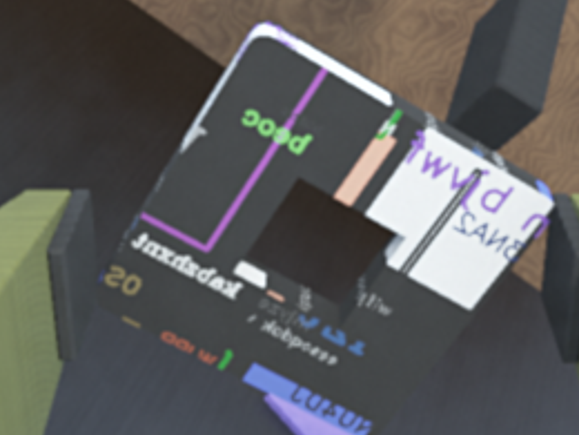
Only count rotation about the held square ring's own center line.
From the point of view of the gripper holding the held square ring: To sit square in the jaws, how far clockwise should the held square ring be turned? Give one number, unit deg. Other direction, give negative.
-31

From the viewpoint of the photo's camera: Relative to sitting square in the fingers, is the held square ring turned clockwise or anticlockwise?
Clockwise

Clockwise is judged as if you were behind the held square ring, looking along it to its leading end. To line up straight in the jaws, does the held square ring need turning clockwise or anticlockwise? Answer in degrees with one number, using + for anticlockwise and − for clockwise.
31

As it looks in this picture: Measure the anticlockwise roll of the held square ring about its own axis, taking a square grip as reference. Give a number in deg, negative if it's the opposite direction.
-31
